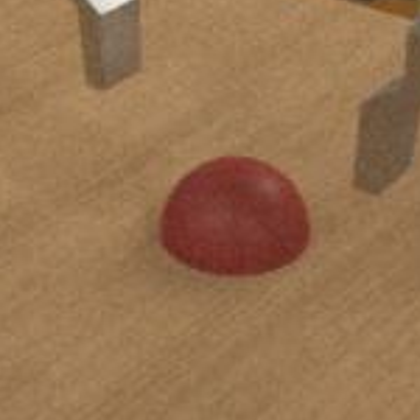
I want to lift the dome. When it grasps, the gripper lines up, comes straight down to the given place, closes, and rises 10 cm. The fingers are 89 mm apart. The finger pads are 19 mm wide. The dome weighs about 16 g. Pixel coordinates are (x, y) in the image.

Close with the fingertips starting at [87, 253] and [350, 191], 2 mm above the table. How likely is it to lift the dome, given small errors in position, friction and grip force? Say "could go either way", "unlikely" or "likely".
likely
